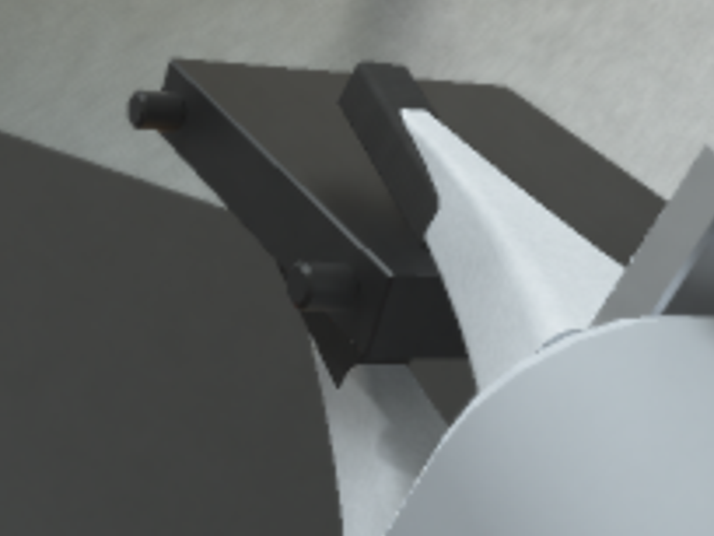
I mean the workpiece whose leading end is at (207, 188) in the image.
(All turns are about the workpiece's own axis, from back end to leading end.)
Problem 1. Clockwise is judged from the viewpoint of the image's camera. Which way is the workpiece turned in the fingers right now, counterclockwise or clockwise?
counterclockwise

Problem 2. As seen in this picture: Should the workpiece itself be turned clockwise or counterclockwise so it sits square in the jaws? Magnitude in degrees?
clockwise, 15 degrees
